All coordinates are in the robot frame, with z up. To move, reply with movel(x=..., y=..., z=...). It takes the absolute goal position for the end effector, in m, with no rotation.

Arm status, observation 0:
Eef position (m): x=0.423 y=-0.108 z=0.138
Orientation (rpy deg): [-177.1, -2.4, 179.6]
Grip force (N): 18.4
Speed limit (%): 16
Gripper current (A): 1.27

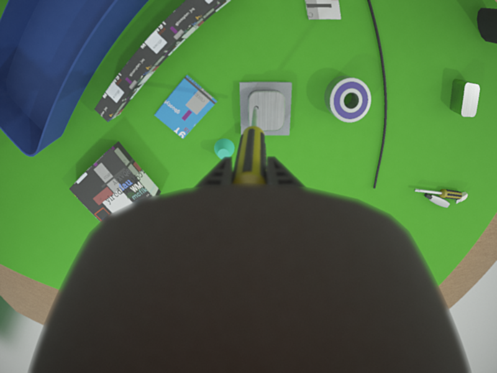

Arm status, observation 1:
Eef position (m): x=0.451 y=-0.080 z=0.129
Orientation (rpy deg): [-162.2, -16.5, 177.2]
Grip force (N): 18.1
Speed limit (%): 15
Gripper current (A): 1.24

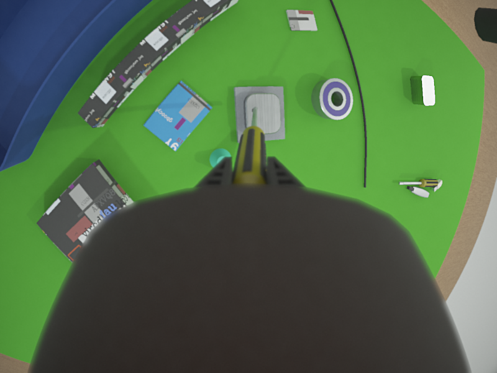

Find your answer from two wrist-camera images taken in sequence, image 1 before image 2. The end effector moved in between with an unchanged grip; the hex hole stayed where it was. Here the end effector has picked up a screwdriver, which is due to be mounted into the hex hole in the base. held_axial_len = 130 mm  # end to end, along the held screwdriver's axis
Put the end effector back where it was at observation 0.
movel(x=0.423, y=-0.108, z=0.138)
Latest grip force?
18.1 N
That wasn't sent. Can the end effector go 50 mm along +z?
movel(x=0.451, y=-0.080, z=0.179)
